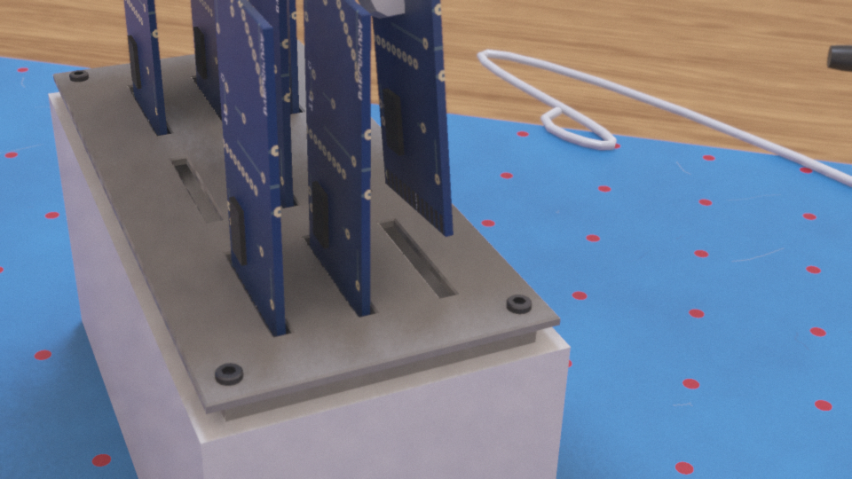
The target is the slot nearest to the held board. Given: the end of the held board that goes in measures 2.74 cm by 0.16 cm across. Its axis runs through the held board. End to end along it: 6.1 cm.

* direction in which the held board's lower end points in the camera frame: [0.06, 0.90, 0.44]
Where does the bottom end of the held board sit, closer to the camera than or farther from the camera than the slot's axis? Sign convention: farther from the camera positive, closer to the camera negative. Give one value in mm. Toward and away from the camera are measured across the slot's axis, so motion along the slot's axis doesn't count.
-1.2
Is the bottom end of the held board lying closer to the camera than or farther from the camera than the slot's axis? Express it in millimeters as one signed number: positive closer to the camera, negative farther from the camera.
1.2
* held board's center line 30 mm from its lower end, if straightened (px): [421, 57]
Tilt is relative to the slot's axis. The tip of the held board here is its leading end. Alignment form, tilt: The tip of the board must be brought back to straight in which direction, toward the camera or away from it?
The tip must be brought back 5° away from the camera.
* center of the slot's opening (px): [415, 255]
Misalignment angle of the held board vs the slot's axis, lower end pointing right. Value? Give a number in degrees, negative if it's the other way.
5
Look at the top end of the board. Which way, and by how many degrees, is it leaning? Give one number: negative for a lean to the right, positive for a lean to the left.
+5°
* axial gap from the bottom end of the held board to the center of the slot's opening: 11.0 mm
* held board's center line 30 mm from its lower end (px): [407, 52]
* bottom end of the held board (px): [417, 208]
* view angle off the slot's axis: 58 deg
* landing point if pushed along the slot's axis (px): [416, 259]
